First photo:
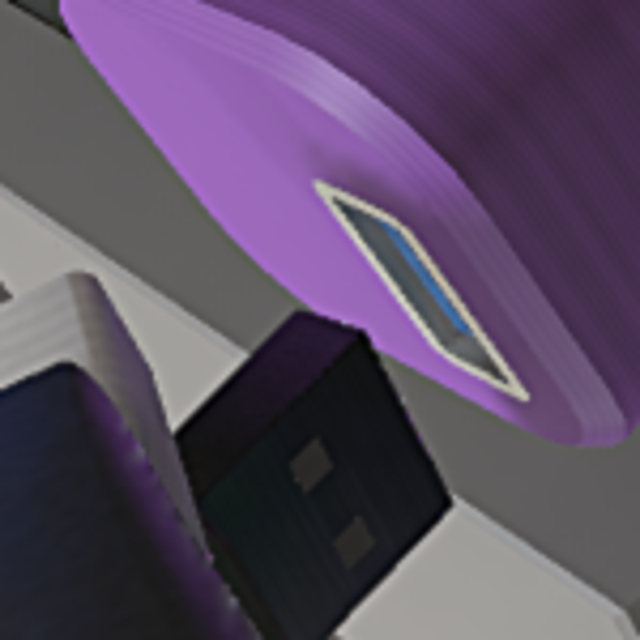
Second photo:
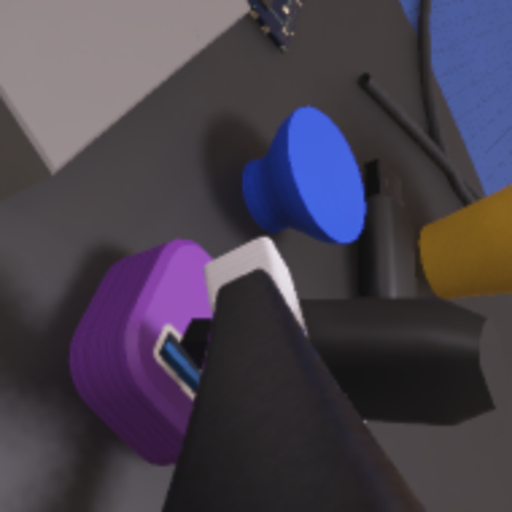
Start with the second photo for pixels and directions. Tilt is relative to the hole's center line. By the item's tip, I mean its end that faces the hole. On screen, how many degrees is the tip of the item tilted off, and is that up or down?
12°, up
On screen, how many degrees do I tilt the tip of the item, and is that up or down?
12°, down
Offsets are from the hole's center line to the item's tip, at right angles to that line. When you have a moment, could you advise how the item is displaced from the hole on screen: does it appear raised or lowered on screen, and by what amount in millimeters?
Raised, 1.1 mm
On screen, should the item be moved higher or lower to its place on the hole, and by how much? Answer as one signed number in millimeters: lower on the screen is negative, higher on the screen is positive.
-1.1 mm
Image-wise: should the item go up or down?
Down
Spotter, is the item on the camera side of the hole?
Yes
